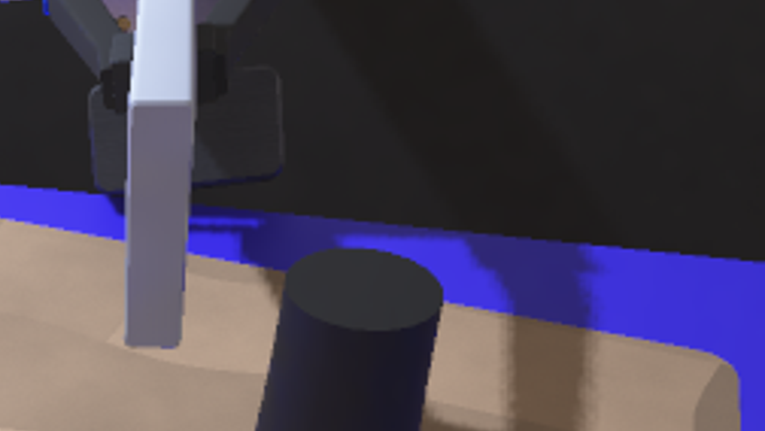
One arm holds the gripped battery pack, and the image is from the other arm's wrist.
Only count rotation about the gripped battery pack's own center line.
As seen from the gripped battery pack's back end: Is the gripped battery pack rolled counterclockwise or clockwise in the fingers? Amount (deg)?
8 deg counterclockwise
